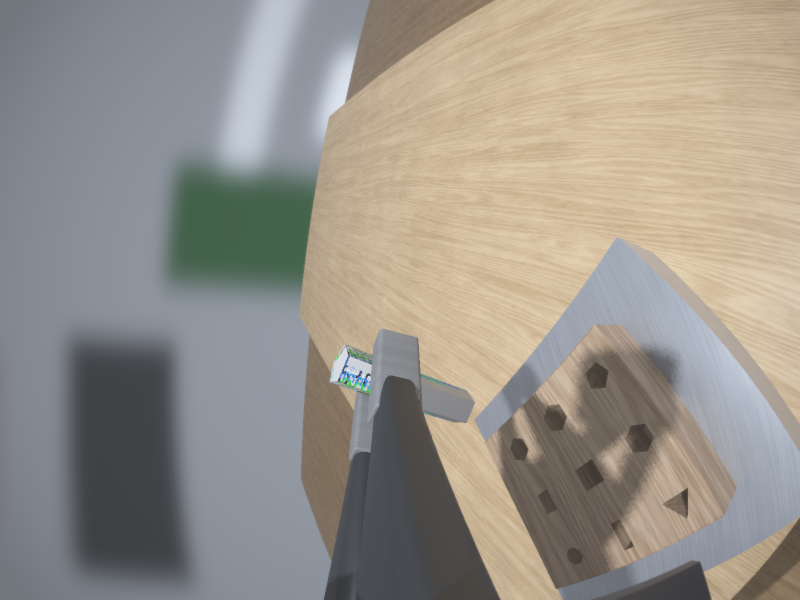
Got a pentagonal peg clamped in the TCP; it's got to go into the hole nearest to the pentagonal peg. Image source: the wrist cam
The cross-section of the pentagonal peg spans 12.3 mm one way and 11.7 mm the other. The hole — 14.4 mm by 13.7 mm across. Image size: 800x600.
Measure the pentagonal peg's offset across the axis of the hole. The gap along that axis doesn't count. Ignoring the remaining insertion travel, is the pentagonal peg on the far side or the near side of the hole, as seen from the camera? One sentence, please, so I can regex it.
It is on the far side.
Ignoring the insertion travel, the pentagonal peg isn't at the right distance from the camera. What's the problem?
It's too far from the camera.
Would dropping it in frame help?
No
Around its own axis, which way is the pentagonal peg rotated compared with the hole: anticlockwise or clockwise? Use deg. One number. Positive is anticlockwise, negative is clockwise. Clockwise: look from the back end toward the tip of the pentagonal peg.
3
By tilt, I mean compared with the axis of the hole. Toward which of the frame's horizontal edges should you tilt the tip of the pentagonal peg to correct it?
Toward the top edge
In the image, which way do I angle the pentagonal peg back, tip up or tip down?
Tip up
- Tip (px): (462, 407)
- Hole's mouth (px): (597, 376)
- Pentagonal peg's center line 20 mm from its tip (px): (414, 392)
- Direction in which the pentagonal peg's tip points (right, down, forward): [0.85, 0.40, 0.35]
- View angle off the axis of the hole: 31°
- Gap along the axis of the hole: 8.8 cm
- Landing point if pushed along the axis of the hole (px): (595, 381)
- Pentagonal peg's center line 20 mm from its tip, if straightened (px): (412, 415)
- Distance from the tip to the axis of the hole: 0.3 cm
